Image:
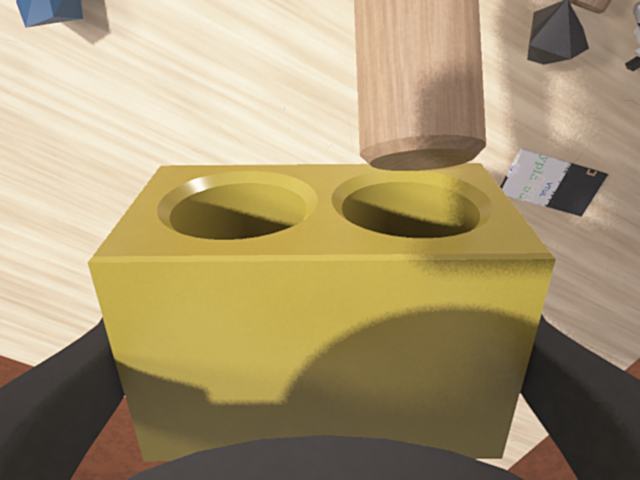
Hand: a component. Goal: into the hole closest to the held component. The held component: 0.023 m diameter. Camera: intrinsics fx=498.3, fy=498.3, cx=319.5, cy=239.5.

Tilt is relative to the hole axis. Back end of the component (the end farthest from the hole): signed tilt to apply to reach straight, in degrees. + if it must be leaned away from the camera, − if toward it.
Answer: -32°
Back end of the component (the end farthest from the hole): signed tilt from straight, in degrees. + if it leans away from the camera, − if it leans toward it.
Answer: 32°
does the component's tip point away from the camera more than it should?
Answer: no
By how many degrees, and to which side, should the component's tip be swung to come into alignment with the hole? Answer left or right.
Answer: 8 degrees, left
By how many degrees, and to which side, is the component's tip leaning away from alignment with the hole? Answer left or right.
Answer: 8 degrees, right
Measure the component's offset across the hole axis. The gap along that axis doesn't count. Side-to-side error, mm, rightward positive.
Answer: 1 mm
